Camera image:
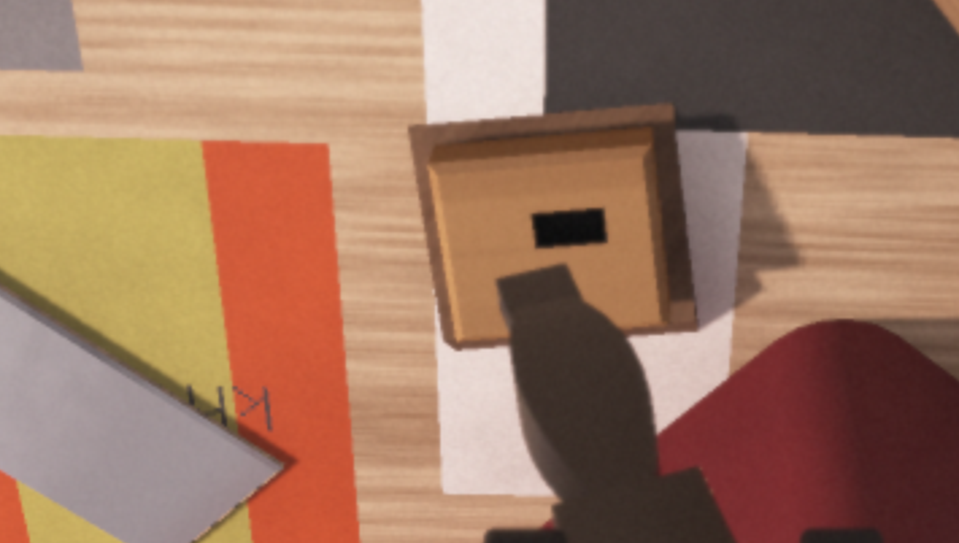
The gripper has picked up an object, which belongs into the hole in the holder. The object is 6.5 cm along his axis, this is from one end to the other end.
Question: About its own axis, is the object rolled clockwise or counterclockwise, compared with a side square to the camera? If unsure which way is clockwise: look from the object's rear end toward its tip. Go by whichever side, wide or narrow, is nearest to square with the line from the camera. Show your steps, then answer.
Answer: Across its tip, its midline runs from (496, 292) to (567, 275)
Square to the camera, that would run from (498, 298) to (565, 269)
So it's rolled about 13° clockwise
Answer: Clockwise
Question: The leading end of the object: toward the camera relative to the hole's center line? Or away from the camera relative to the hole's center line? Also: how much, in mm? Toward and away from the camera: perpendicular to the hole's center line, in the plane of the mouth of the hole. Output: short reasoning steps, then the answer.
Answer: Tip at (532, 284), hole at (569, 228)
Gap along the axis ≈ 26.8 mm
Pushed straight in, it lands at (551, 172)
Its miss has a component of 53.0 px toward the camera
Scale that way ≈ 7.6 px/mm
Offset = 53.0 / 7.6 = 7.0 mm
Answer: Toward, 7.0 mm
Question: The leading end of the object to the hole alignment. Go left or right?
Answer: Right
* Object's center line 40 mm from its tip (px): (639, 537)
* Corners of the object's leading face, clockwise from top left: (494, 277), (565, 261), (569, 290), (498, 306)
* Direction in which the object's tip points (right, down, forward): [-0.30, -0.40, 0.87]
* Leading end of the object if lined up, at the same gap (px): (553, 346)
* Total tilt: 18 degrees
